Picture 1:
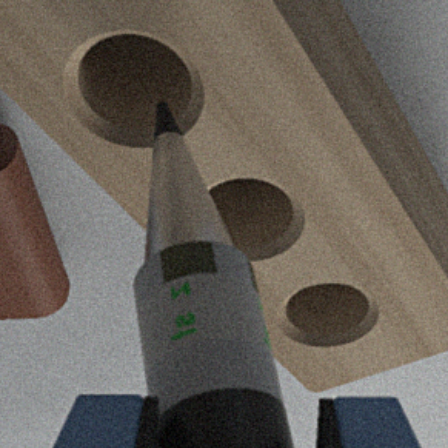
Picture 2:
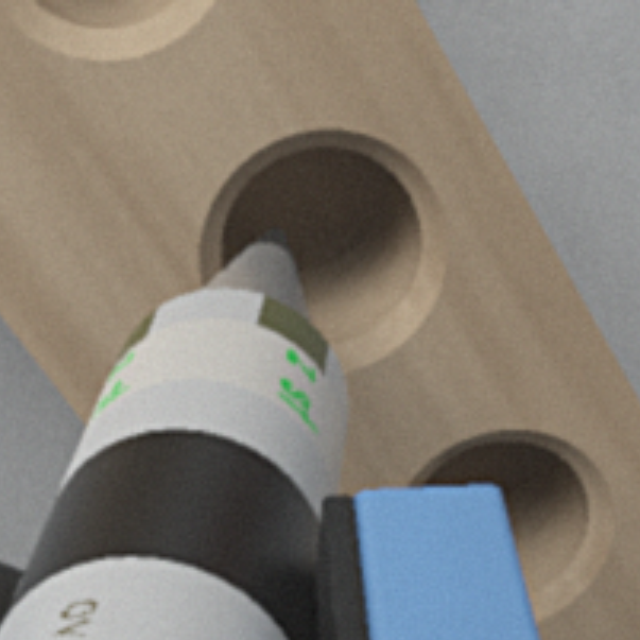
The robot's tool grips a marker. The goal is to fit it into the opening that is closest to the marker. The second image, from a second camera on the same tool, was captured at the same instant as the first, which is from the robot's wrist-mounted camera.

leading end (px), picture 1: (162, 105)
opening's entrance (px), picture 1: (134, 93)
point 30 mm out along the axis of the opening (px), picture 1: (119, 244)
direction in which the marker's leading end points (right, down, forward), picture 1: [-0.18, -0.85, 0.50]
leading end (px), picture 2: (275, 237)
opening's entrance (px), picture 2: (323, 257)
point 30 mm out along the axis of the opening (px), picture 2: (367, 403)
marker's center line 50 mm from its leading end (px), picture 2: (199, 509)
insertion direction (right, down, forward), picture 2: [-0.05, -0.57, 0.82]
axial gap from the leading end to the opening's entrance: 0.3 mm
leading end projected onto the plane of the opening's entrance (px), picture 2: (275, 236)
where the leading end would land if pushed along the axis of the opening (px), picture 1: (162, 104)

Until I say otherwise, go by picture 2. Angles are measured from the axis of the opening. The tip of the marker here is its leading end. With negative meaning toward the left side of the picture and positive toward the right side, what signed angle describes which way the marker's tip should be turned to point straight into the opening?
-9°

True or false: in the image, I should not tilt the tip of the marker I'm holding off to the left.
False

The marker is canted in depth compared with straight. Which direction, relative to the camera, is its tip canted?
Away from the camera

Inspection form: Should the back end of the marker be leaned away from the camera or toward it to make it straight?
The back end should be leaned 3° away from the camera.

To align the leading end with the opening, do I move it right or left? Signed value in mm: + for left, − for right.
-3.3

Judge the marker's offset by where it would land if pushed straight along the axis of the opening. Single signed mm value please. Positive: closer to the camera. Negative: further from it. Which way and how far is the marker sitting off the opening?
2.9

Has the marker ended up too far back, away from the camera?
No
